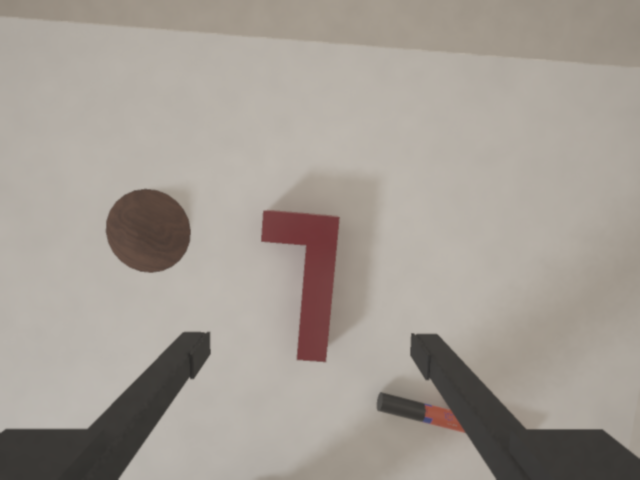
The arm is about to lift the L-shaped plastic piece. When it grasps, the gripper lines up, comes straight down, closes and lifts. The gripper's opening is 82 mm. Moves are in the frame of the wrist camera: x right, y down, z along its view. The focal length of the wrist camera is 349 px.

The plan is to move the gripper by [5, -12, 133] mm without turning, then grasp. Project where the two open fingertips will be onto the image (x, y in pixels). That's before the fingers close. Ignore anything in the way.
[269, 277] and [372, 278]

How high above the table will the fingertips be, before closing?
30 mm

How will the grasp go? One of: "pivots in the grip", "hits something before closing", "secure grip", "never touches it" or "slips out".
never touches it
